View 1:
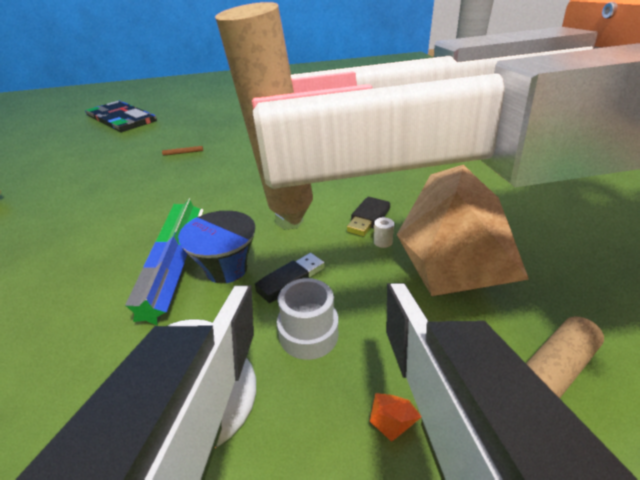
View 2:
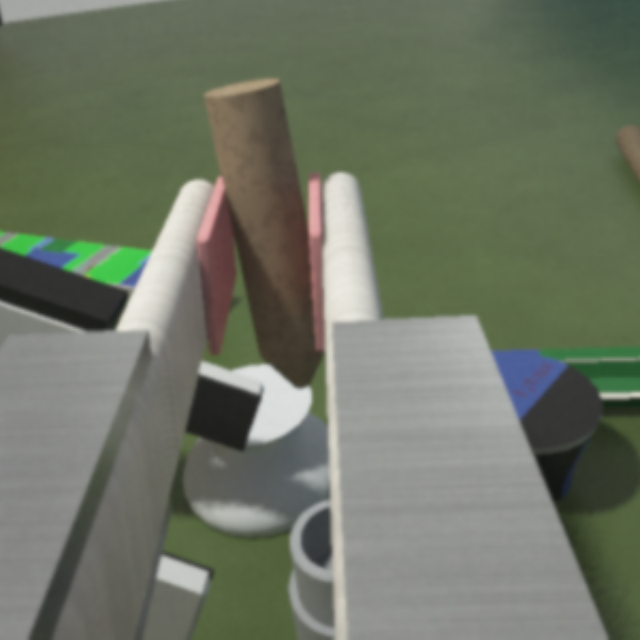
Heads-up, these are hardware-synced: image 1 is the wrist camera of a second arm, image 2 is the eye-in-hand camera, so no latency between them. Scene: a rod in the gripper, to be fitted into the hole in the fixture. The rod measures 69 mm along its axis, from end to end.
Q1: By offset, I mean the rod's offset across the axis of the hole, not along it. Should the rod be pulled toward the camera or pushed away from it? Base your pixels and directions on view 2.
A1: pulled

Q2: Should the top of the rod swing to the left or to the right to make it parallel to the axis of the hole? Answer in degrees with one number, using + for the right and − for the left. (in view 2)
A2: 3

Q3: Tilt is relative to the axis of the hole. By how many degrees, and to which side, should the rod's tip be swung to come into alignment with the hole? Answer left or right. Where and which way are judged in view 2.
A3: 3 degrees, left

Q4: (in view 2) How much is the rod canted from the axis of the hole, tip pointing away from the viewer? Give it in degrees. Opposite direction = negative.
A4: -7

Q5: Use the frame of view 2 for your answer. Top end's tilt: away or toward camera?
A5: away

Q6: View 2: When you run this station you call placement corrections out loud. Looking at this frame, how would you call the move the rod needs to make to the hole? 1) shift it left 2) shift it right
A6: 2

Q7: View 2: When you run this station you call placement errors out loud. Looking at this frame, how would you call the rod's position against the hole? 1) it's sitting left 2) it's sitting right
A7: 1
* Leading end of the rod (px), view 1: [295, 221]
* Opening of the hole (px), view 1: [305, 296]
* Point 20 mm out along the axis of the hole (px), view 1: [303, 261]
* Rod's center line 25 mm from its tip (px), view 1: [281, 161]
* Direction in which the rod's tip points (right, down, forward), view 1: [0.14, 0.74, 0.66]
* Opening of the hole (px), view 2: [339, 536]
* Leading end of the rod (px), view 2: [302, 384]
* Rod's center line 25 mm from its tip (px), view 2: [281, 281]
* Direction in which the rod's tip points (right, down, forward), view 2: [0.19, 0.96, 0.19]
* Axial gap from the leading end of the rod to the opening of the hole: 42.7 mm
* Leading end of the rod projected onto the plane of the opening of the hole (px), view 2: [323, 531]
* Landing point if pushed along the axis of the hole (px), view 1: [302, 303]
